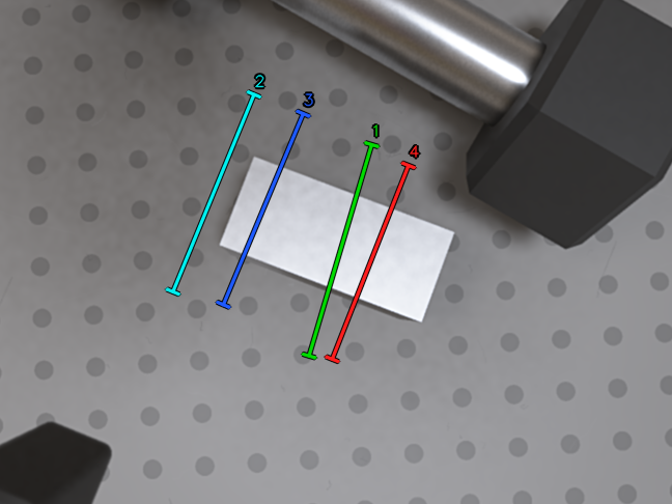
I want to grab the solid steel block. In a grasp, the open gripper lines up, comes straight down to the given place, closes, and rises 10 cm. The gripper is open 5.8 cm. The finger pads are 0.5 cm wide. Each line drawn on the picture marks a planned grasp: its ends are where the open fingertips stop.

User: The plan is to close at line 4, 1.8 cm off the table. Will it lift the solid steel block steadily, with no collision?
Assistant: Yes.
